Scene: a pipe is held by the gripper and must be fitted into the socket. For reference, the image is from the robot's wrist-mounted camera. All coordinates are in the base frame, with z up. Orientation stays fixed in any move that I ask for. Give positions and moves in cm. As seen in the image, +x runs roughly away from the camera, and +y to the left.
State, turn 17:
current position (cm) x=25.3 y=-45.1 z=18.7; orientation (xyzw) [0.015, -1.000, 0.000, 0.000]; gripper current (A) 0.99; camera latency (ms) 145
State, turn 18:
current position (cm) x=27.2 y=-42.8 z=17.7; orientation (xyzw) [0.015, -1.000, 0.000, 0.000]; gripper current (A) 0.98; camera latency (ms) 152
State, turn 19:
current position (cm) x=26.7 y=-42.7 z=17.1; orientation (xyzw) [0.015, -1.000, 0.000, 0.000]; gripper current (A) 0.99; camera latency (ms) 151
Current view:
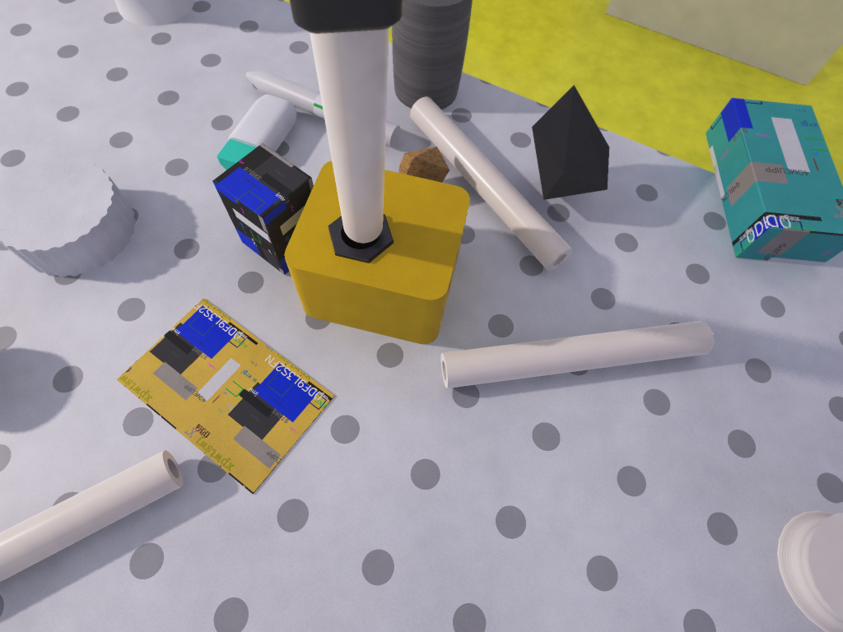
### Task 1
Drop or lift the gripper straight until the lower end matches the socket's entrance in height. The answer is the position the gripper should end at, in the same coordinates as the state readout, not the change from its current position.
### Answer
x=26.7 y=-42.7 z=16.6

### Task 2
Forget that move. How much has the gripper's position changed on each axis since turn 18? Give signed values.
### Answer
x=-0.5 y=0.1 z=-0.6
